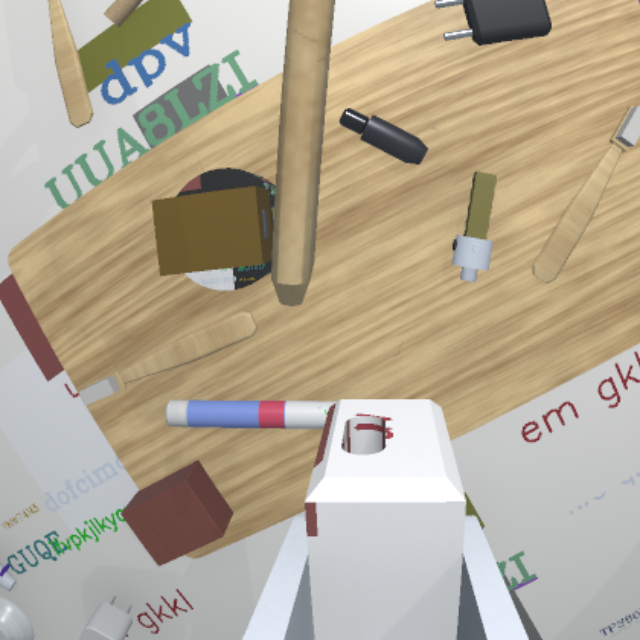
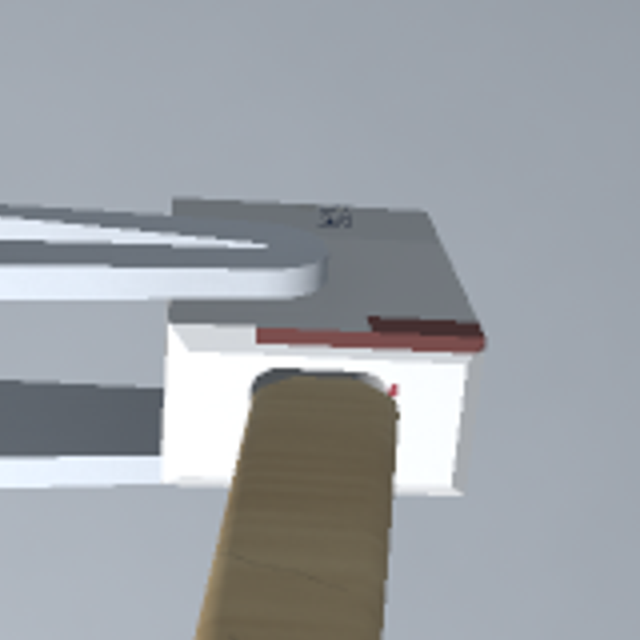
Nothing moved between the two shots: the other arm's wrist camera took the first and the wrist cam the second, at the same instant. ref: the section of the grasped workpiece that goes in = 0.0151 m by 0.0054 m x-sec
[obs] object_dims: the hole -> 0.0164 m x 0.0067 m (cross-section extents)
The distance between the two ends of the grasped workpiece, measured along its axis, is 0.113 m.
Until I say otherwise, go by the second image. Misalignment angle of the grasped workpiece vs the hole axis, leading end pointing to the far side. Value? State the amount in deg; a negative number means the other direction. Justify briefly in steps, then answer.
Leading end at (327, 391)
30 mm back along its center line: (301, 556)
If it were straight, that would be at (355, 531)
The difference has a component of 17.3 px to the far side
At about 10.02 px/mm, that's 17.3 / 10.02 = 1.7 mm
Its tail end leans asin(1.7 / 30) = 3° that way, so its leading end points to the near side
So: -3

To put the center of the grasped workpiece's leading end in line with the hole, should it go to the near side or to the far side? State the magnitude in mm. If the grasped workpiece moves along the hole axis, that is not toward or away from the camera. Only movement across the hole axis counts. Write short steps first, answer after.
The second image: leading end at (327, 391), hole at (318, 395)
The first image: leading end at (292, 296), hole at (364, 433)
Let g be the gap along the axis, d the offset away from the second image's camera, and s the offset to the right in the second image
s ≈ 1.0 mm
In the second image it looks -0.3 mm out along the axis: 0.41 g + 0.91 d - 0.01 s = -0.3
In the first image it looks 20.1 mm out along the axis: 0.93 g + 0.08 d + 0.36 s = 20.1
Solving: g = 22.1 mm, d = -10.3 mm
So: 10.3 mm to the far side

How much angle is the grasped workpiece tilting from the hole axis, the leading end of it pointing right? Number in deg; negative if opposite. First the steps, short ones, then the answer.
Leading end at (327, 391)
30 mm back along its center line: (301, 556)
If it were straight, that would be at (355, 531)
The difference has a component of 58.1 px left
At about 11.53 px/mm, that's 58.1 / 11.53 = 5.0 mm
Its tail end leans asin(5.0 / 30) = 10° that way, so its leading end points right
So: +10
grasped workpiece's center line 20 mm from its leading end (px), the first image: (300, 158)
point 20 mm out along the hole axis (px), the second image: (332, 471)
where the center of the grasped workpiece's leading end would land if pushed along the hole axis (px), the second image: (311, 314)
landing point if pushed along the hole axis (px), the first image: (298, 437)

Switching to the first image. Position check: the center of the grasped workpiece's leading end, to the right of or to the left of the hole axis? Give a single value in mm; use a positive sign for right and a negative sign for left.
-10.3
